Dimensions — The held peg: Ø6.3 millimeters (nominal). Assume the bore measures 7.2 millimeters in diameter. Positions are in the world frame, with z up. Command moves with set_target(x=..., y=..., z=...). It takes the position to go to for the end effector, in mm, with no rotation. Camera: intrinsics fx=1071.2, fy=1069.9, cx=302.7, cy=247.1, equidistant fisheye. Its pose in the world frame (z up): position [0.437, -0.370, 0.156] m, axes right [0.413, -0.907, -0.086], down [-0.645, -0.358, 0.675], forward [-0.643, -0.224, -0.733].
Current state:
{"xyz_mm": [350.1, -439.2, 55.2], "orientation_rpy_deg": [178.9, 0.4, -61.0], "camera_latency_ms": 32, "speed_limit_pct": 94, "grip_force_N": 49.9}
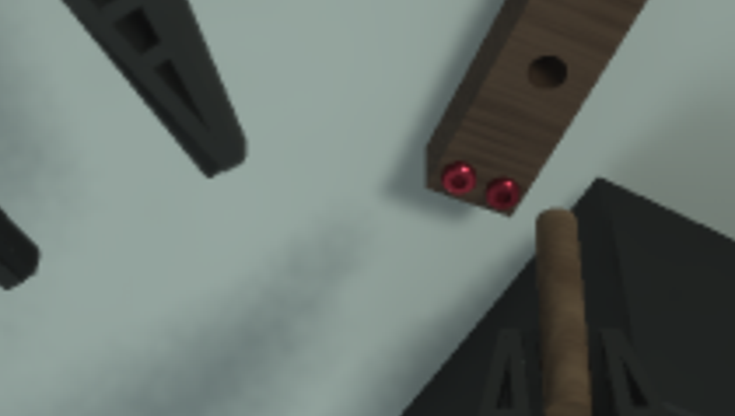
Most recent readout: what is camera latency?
32 ms

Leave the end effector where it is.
set_target(x=350.1, y=-439.2, z=55.2)
